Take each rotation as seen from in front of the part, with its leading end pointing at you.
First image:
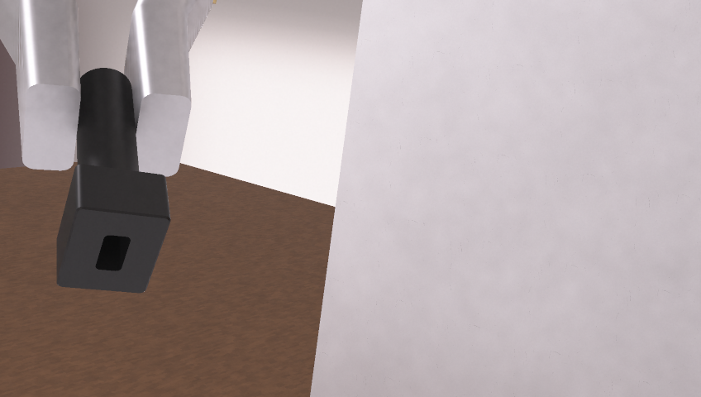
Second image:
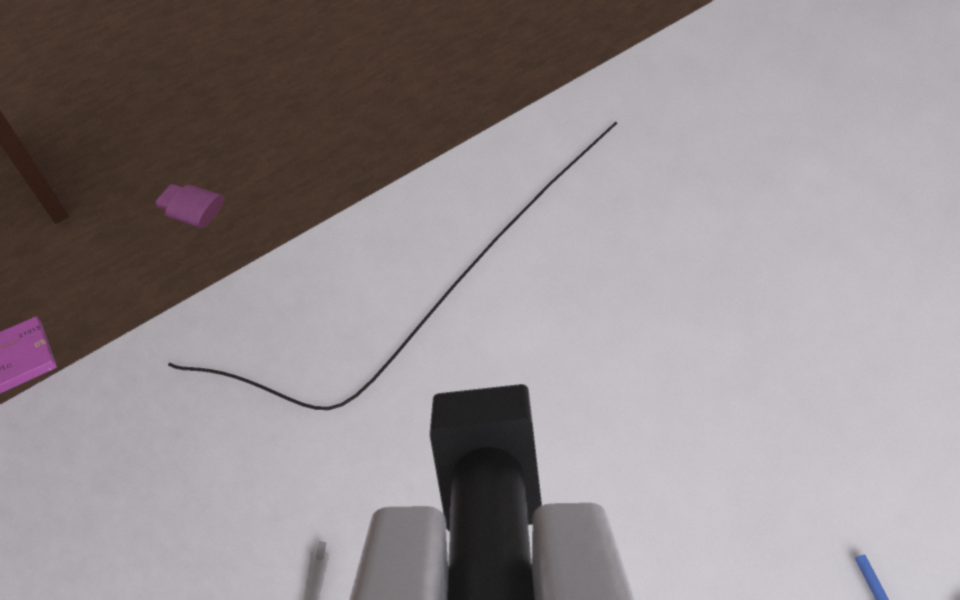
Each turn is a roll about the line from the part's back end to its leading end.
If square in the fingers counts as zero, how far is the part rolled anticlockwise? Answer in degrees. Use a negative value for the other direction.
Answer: -6
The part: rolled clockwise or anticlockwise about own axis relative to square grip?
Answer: Clockwise
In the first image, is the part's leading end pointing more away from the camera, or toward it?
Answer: Toward
